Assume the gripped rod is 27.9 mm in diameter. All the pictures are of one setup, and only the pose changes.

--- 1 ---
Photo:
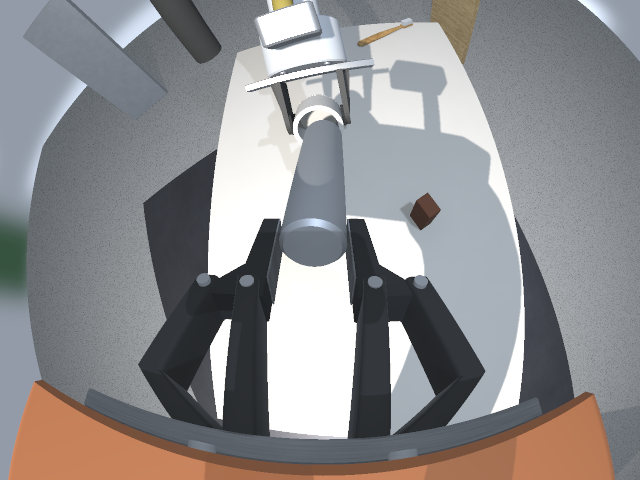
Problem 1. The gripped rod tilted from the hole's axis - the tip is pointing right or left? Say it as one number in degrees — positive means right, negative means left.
2.4

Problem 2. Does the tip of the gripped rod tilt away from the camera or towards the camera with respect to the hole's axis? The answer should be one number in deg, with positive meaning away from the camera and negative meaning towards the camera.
4.2

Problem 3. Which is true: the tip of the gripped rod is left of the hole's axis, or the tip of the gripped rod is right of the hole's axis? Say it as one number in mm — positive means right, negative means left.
3.9
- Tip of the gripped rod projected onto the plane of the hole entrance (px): (323, 129)
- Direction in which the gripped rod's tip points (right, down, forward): [0.05, -0.71, 0.70]

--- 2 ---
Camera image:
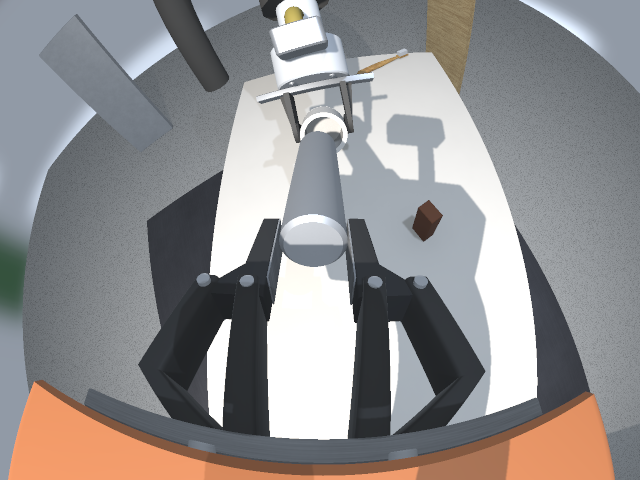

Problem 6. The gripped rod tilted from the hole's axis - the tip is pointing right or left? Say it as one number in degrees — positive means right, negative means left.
0.0

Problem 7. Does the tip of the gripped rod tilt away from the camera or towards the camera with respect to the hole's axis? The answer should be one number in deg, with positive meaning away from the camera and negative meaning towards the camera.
0.0

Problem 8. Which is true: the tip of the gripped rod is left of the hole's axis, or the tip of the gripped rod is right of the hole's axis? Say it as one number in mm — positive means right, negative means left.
-4.8
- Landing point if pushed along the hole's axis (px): (317, 138)
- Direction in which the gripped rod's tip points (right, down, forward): [0.01, -0.64, 0.76]

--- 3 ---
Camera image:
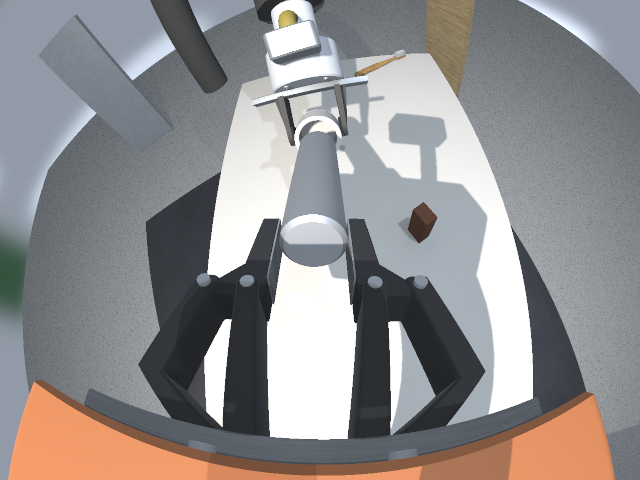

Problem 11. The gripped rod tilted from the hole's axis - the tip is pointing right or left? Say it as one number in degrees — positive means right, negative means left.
0.0

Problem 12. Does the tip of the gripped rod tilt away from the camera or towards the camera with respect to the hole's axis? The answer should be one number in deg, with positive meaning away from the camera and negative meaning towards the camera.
0.0

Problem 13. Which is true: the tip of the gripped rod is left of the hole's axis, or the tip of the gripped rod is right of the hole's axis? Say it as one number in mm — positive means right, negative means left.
0.0
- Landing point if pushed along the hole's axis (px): (317, 138)
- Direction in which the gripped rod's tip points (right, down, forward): [0.01, -0.64, 0.76]

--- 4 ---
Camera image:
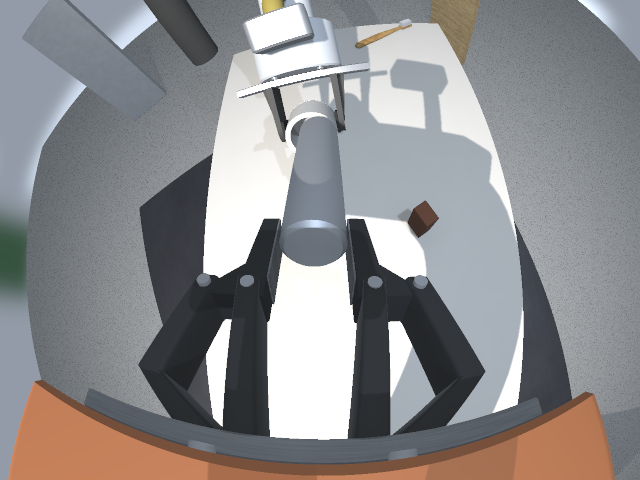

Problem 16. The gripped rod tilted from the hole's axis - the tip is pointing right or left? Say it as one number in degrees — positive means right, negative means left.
0.6

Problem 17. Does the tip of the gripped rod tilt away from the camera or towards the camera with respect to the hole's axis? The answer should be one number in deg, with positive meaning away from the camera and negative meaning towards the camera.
2.4

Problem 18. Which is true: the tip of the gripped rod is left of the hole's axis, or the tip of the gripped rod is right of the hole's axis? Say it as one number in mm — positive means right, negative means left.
5.1
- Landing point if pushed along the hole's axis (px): (318, 131)
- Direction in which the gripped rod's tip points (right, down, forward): [0.01, -0.73, 0.68]

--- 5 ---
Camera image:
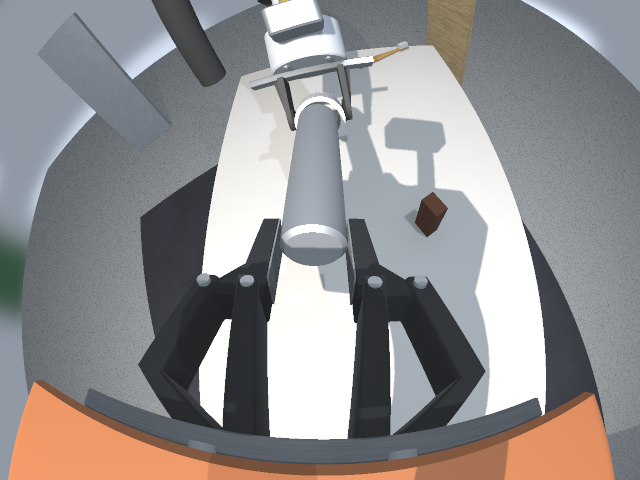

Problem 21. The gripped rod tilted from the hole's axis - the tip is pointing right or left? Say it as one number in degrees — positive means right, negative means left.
0.1

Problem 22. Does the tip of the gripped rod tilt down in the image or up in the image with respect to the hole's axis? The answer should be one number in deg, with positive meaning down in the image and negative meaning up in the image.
-12.7

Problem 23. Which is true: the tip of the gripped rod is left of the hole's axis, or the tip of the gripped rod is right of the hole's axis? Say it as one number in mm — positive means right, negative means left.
-1.7
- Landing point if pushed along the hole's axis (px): (317, 115)
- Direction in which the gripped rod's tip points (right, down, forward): [0.01, -0.80, 0.60]

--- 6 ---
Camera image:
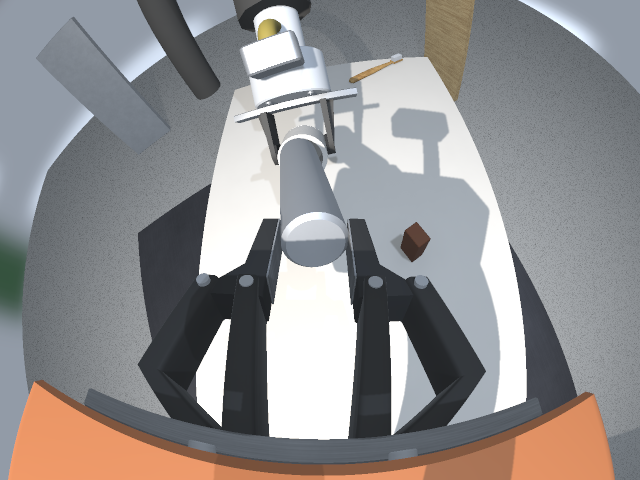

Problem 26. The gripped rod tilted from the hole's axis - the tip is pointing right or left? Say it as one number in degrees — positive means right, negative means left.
-7.3

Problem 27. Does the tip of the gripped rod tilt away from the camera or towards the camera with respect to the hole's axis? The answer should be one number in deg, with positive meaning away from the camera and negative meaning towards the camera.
4.7

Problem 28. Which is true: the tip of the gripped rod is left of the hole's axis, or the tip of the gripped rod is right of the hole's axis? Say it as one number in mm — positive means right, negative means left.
-4.0
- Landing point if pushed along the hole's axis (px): (298, 152)
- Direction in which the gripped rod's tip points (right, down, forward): [-0.13, -0.60, 0.79]

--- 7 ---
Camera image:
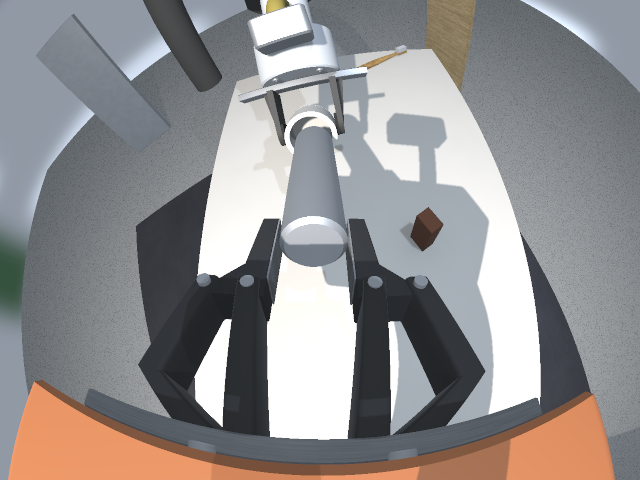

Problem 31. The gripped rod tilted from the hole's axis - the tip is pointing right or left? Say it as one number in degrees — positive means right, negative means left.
-1.7

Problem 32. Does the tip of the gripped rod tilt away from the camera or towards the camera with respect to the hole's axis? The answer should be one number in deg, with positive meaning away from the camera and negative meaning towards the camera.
-2.2

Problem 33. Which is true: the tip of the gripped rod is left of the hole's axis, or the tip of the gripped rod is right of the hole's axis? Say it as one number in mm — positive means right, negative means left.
2.8
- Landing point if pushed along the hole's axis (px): (314, 142)
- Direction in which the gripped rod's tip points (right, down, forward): [-0.02, -0.67, 0.74]

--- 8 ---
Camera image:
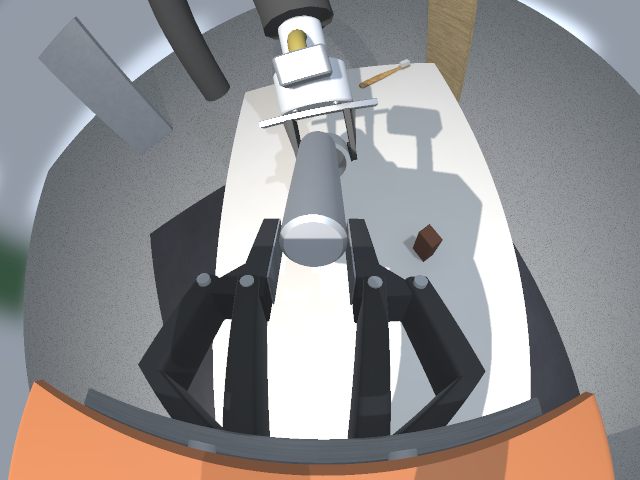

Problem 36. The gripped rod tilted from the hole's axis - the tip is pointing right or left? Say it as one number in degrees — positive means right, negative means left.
0.0

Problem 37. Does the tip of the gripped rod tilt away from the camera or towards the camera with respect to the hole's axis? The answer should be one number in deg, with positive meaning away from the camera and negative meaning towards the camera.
0.0

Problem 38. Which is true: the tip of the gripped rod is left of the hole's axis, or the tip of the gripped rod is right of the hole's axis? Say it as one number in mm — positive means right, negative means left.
-7.8
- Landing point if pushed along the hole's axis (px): (317, 142)
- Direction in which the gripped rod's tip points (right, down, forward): [0.01, -0.64, 0.76]
